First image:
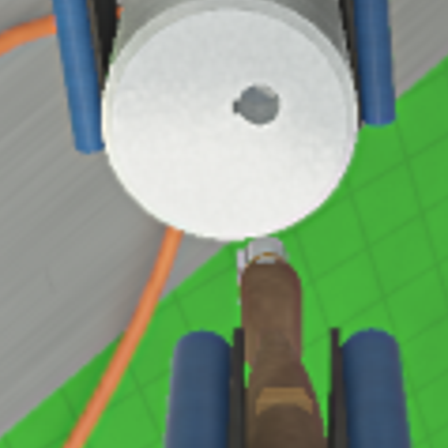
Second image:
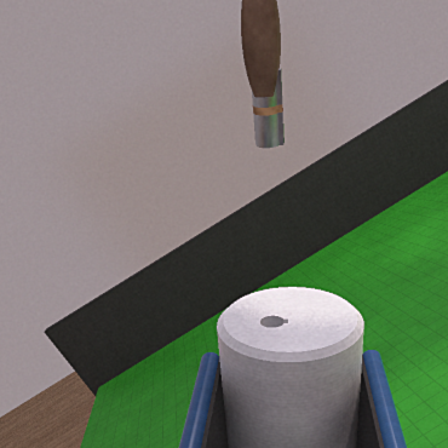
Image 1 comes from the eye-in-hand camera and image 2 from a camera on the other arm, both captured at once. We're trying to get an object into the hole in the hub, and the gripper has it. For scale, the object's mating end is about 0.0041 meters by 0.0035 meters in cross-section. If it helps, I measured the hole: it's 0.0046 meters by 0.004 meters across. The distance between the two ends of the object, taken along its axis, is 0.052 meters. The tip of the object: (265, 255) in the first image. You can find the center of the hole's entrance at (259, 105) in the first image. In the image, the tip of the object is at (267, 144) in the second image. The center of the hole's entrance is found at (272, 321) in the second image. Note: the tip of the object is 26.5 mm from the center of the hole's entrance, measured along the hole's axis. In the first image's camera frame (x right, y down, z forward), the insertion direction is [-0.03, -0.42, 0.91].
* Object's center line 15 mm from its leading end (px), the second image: (260, 23)
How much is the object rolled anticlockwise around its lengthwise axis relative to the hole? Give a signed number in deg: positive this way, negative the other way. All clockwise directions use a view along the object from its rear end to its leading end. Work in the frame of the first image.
-5
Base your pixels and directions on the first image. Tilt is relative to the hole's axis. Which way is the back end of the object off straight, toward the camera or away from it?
Toward the camera, by 4°.
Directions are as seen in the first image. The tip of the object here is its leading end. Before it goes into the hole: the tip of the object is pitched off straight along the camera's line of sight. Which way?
Away from the lens
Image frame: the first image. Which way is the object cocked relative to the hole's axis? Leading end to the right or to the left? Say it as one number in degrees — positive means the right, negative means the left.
-1
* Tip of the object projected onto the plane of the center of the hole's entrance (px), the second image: (273, 310)
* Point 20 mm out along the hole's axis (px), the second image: (268, 198)
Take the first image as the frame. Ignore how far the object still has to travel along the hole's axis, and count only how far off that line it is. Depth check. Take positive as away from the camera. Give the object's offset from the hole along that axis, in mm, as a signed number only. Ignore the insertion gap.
+4.0
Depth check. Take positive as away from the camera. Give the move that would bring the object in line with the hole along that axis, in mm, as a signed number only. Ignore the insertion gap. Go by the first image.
-4.0
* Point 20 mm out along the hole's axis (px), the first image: (261, 181)
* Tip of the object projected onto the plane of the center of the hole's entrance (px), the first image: (261, 145)
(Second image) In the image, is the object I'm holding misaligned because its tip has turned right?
Yes
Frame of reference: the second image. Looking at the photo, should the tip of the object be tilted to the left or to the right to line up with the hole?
To the left.
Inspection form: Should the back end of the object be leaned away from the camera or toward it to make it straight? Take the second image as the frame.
The back end should be leaned 3° away from the camera.
